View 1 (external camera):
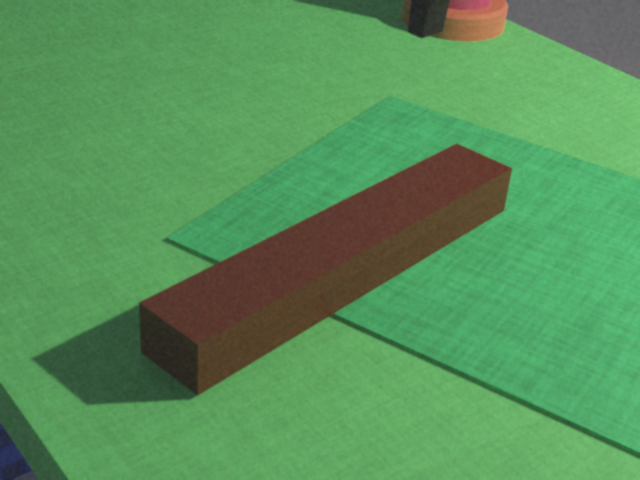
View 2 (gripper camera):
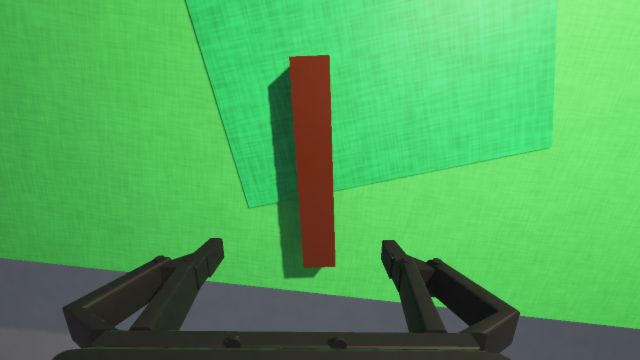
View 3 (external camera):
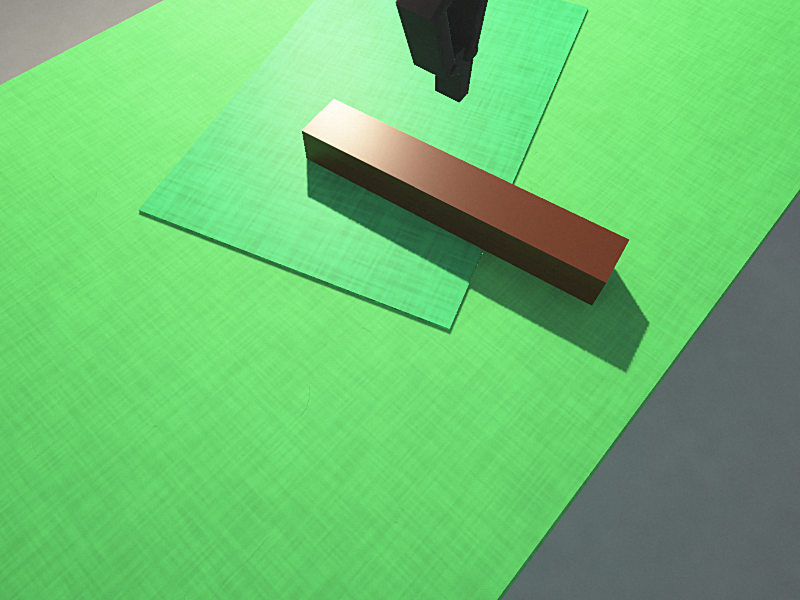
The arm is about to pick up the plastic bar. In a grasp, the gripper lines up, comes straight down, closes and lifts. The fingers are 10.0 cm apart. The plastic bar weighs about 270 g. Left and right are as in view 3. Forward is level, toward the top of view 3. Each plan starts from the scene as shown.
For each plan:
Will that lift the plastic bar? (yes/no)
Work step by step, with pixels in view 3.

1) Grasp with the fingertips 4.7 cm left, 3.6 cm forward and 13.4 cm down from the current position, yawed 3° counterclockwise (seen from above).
Open fingertips: [368, 210] and [440, 125]
Their height above the table: 2.3 cm
Way in: clear.
The fingers overlap it by 0.6 cm from their tips.
Width at the pads: 4.0 cm
Once gripped, the pads press on it head-on.
Weight: about 270 g
Center of mass: [454, 195], 4.1 cm horizontally from the middle of where it's gripped
The pads can hold that.
Answer: yes

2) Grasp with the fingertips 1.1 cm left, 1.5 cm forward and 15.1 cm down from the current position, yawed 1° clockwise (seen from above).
Open fingertips: [415, 248] and [490, 164]
Their height above the table: 0.6 cm
Way in: clear.
The fingers overlap it by 2.4 cm from their tips.
Width at the pads: 4.1 cm
Once gripped, the pads press on it head-on.
Weight: about 270 g
Center of mass: [454, 195], 0.2 cm horizontally from the middle of where it's gripped
The pads can hold that.
Answer: yes

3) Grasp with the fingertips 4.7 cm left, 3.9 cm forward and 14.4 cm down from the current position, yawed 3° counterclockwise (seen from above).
Open fingertips: [369, 216] and [440, 132]
Their height above the table: 1.3 cm
Way in: clear.
The fingers overlap it by 1.7 cm from their tips.
Width at the pads: 4.0 cm
Once gripped, the pads press on it head-on.
Weight: about 270 g
Center of mass: [454, 195], 4.2 cm horizontally from the middle of where it's gripped
The pads can hold that.
Answer: yes
